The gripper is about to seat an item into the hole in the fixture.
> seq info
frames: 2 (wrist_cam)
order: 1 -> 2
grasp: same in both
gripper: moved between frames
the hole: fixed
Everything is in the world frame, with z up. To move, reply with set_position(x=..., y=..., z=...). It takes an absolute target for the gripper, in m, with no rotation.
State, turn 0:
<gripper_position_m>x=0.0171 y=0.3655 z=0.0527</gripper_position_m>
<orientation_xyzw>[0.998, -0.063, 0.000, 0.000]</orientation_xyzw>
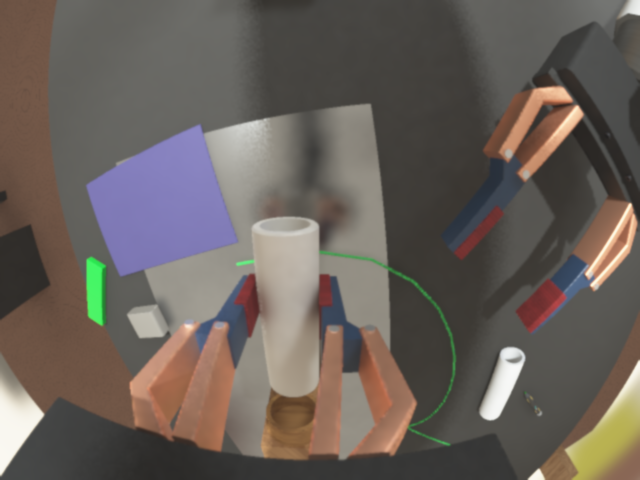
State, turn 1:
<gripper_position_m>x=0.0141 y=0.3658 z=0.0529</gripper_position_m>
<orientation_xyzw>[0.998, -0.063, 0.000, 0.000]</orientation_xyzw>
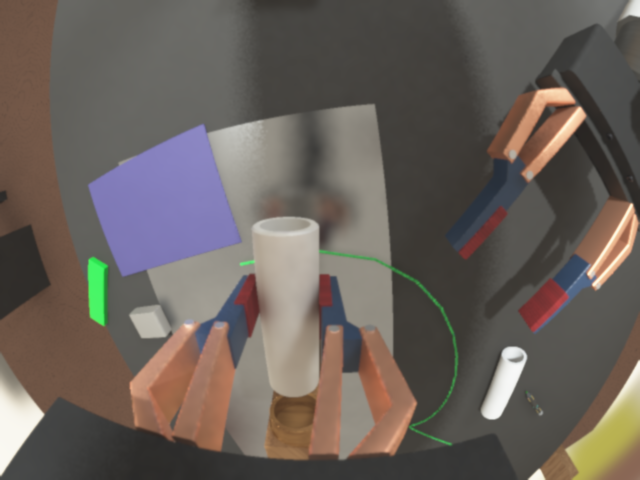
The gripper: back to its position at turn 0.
set_position(x=0.0171, y=0.3655, z=0.0527)
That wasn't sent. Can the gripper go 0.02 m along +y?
set_position(x=0.0141, y=0.3858, z=0.0529)
